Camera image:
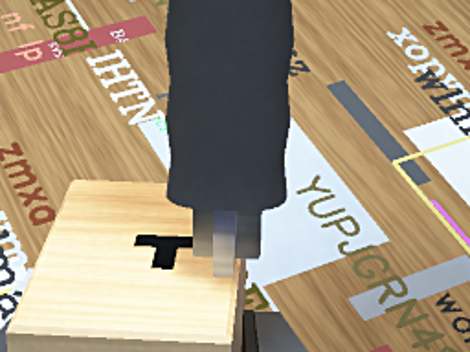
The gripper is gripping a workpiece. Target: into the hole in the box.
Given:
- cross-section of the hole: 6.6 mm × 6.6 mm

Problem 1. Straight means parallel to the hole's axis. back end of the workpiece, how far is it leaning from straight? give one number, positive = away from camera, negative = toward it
+3°

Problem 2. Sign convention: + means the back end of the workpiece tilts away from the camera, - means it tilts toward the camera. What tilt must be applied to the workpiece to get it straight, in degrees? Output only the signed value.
-3

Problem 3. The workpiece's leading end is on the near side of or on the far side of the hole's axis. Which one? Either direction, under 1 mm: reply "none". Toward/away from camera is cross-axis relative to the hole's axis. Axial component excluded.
near side

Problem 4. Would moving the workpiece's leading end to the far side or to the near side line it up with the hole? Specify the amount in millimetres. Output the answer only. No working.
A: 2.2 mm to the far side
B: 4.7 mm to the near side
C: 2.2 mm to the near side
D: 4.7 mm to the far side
D

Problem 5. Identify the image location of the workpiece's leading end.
[225, 262]

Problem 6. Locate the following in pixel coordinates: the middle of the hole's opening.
[165, 251]

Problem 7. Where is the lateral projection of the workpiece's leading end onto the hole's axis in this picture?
[165, 238]

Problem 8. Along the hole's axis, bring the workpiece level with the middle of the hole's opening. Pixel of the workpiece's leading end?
[225, 276]
